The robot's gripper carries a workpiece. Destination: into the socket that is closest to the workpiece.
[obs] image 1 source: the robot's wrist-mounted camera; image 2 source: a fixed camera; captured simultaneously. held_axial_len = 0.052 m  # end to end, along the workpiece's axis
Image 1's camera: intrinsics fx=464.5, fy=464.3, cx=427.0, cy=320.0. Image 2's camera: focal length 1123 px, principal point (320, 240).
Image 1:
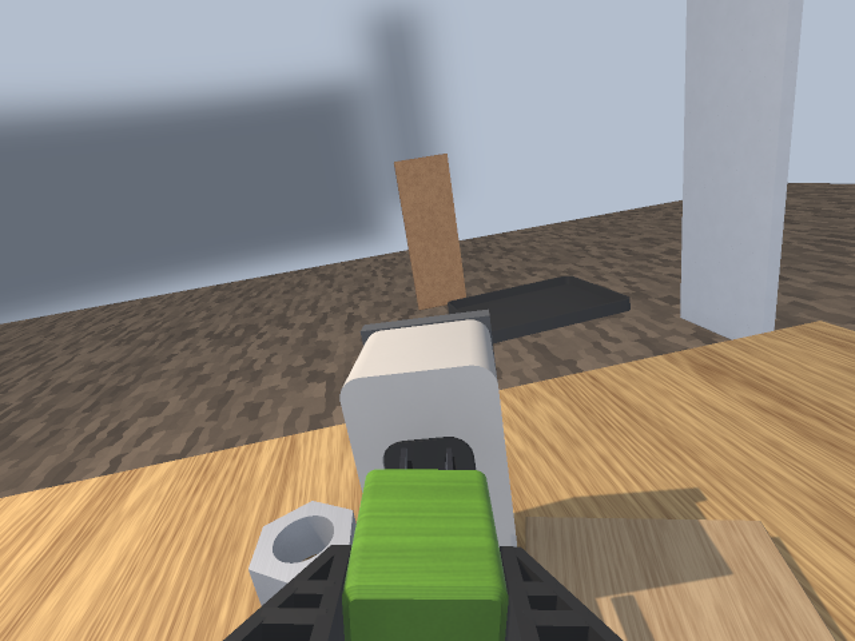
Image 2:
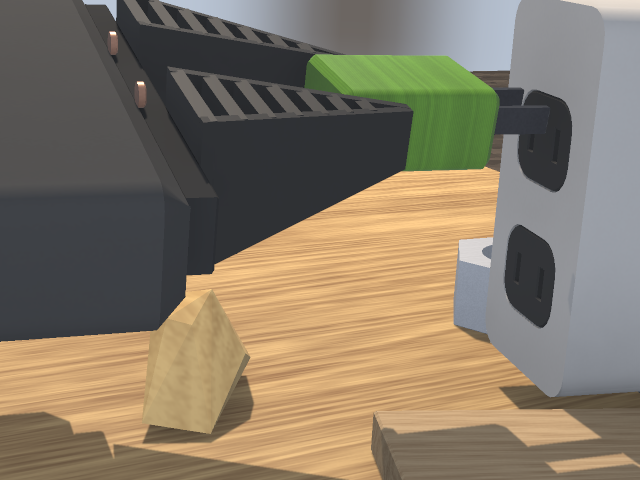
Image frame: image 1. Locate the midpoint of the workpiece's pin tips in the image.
(426, 456)
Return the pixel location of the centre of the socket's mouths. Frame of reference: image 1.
(430, 470)
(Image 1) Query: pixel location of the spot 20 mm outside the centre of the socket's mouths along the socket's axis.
(424, 519)
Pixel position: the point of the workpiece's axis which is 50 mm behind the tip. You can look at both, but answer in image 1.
(425, 620)
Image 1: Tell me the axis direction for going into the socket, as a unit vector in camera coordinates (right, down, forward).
[0.07, -0.33, 0.94]
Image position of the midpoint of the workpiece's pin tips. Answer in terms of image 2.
(534, 110)
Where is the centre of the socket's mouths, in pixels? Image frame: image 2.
(543, 140)
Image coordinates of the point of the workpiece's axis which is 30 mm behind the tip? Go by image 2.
(415, 111)
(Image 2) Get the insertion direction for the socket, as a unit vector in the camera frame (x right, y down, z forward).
[0.96, -0.02, 0.26]
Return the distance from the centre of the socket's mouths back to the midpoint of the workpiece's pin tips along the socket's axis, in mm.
3.2 mm
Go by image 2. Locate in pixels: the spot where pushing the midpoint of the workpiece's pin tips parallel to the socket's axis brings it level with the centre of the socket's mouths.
(546, 110)
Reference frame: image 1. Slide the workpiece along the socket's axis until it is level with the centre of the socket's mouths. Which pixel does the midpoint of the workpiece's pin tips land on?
(427, 449)
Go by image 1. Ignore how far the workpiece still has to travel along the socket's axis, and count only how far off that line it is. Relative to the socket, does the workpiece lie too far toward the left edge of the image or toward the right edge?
It lies too far toward the left edge.
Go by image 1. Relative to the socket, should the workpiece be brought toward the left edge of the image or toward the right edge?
It should be brought toward the right edge.
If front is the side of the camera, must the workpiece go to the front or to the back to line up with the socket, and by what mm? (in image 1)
To the back, 6.9 mm.
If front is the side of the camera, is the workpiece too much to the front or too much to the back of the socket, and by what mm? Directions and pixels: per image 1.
Too much to the front, 6.9 mm.
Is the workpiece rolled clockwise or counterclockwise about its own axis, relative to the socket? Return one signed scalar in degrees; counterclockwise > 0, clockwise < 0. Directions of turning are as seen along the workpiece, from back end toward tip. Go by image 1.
-9
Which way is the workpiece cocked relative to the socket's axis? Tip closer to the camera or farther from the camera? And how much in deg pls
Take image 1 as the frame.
farther, 1°
